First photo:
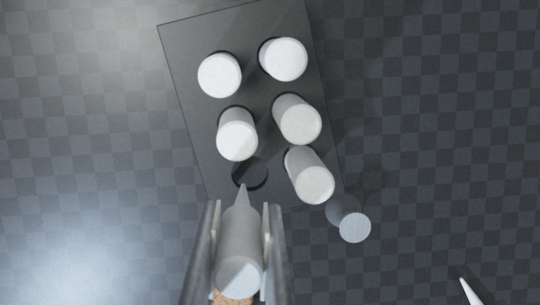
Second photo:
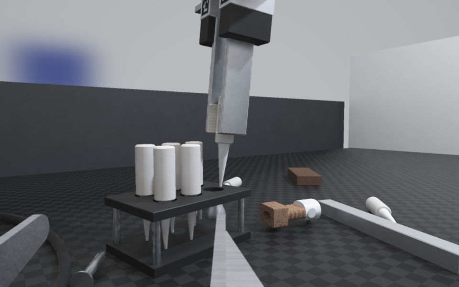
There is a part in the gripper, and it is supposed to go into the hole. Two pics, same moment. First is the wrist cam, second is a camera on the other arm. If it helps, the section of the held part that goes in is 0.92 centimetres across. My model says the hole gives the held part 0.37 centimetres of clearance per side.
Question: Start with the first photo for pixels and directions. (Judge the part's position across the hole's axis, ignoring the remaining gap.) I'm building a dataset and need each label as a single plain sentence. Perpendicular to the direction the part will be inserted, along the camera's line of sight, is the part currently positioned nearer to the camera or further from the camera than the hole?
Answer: It is positioned further from the camera.
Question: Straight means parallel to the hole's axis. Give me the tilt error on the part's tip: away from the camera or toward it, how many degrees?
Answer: Toward the camera, 4°
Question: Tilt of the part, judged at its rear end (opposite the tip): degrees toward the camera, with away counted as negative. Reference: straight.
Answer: -4°
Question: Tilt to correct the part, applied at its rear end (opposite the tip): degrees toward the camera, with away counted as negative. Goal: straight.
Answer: 4°
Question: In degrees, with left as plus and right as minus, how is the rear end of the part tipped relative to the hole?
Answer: +3°
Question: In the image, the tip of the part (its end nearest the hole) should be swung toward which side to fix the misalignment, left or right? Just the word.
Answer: left
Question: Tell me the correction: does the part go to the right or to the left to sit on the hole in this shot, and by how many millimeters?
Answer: To the right, 3 millimeters
